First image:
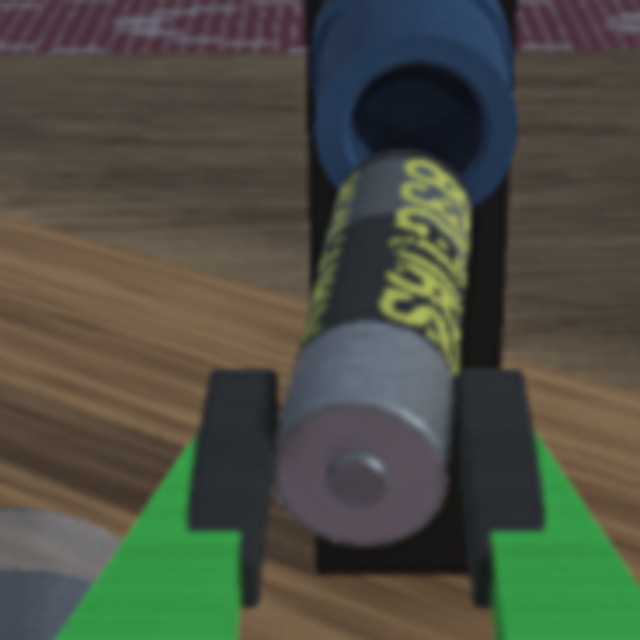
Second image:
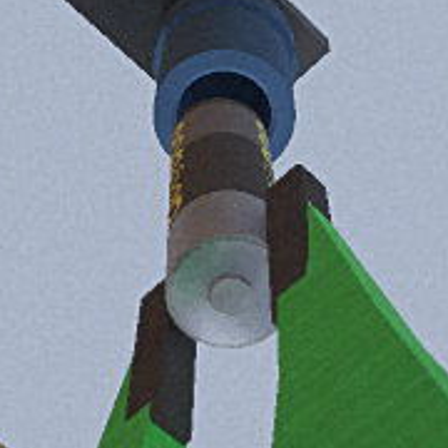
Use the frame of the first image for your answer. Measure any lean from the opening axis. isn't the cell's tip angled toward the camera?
yes
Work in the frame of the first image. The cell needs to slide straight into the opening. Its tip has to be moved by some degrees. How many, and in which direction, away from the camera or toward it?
2 degrees, away from the camera.
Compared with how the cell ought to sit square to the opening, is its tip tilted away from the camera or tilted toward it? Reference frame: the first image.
Toward it
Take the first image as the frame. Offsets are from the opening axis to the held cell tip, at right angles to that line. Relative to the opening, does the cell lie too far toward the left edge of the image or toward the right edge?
It lies too far toward the left edge.
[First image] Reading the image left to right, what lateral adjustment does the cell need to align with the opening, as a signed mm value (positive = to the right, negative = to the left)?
+2.9 mm
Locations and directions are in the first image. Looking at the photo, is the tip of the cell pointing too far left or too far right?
It's pointing too far right.
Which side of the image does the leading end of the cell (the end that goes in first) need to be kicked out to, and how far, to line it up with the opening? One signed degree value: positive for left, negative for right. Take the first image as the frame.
6°
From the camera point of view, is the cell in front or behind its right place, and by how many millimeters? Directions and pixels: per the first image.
Behind, 3.6 mm
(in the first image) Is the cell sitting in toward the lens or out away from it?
out
